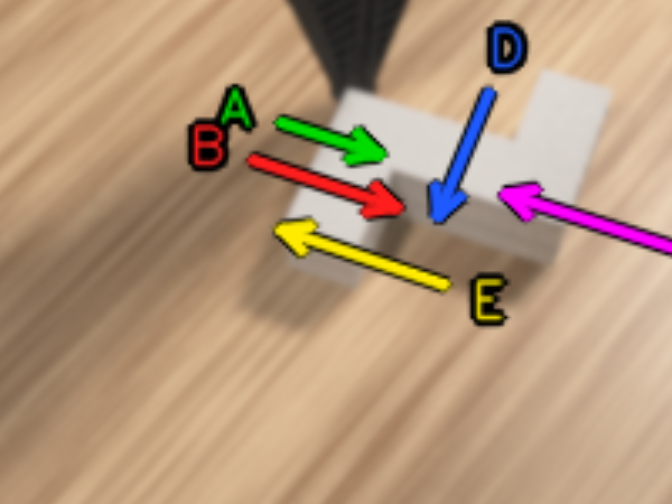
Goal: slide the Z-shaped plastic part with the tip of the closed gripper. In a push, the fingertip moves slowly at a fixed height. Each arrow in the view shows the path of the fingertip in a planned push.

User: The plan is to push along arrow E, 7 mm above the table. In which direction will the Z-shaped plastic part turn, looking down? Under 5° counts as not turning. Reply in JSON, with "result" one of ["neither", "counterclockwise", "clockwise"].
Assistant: {"result": "clockwise"}
